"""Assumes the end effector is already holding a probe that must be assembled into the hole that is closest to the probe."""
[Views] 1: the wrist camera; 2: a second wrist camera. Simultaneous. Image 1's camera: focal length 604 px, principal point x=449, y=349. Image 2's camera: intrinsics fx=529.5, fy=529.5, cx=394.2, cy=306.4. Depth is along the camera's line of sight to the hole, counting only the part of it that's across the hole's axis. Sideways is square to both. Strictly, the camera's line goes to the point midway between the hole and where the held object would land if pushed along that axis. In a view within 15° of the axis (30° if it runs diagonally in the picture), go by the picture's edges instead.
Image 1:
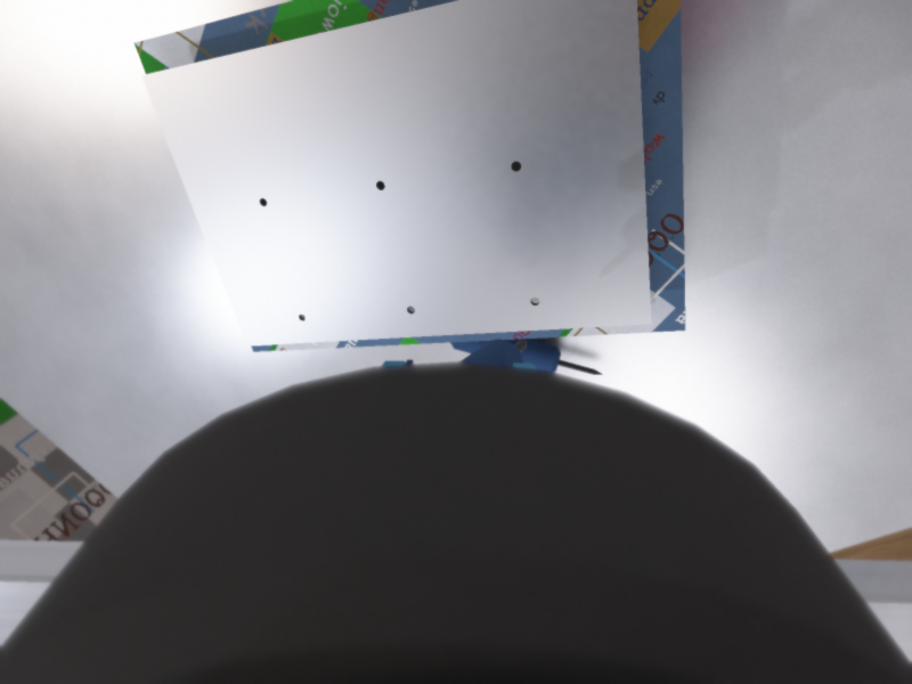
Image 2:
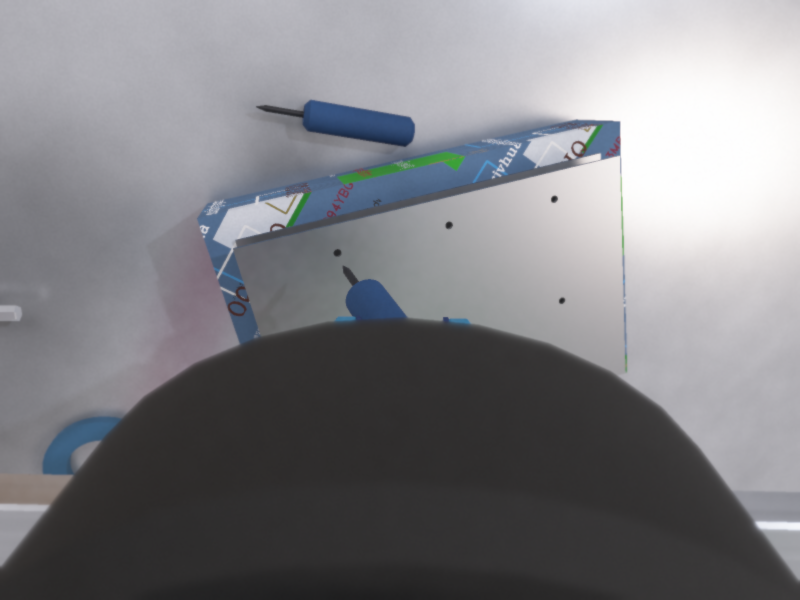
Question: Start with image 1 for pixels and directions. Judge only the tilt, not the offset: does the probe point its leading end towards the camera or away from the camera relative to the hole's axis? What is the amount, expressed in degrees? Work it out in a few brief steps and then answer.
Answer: Leading end at x=526, y=341
10 mm back along its center line: x=513, y=351
If it were straight, that would be at x=520, y=360
The difference has a component of 5.5 px towards the camera
At about 3.41 px/mm, that's 5.5 / 3.41 = 1.6 mm
Its back end leans asin(1.6 / 10) = 9° that way, so its leading end points away from the camera
So: 9° away
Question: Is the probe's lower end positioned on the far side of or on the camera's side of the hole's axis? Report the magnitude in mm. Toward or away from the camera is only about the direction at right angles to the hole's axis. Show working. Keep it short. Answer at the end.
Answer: Image 1: leading end at x=526, y=341, hole at x=535, y=301
Image 2: leading end at x=343, y=265, hole at x=337, y=253
Let g be the gap along the axis, d the offset away from image 1's camera, and s the offset to the right in image 1
s ≈ 1.2 mm
In image 1 it looks 10.7 mm out along the axis: 0.44 g + 0.9 d - 0.01 s = 10.7
In image 2 it looks 4.1 mm out along the axis: 0.27 g - 0.79 d - 0.55 s = 4.1
Solving: g = 21.6 mm, d = 1.4 mm
So: 1.4 mm to the far side
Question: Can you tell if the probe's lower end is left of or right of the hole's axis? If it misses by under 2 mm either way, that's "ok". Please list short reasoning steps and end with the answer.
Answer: Leading end at x=526, y=341, hole at x=535, y=301
Gap along the axis ≈ 21.5 mm
Pushed straight in, it lands at x=537, y=306
Its miss has a component of 4.0 px right
Scale that way ≈ 3.43 px/mm
Offset = 4.0 / 3.43 = 1.2 mm
So: ok
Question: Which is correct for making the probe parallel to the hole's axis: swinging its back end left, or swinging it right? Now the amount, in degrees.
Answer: 13° right
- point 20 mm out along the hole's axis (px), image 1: x=524, y=333
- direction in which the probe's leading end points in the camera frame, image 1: [0.43, -0.27, 0.86]
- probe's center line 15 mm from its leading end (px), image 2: x=360, y=290
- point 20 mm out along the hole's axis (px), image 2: x=345, y=269
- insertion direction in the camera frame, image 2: [-0.22, -0.34, 0.92]
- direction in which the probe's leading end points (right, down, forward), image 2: [-0.39, -0.51, 0.77]
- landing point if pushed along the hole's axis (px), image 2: x=334, y=248
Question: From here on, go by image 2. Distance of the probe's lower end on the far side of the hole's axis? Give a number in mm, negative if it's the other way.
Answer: -1.8
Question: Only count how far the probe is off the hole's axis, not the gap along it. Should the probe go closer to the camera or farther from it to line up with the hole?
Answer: Farther
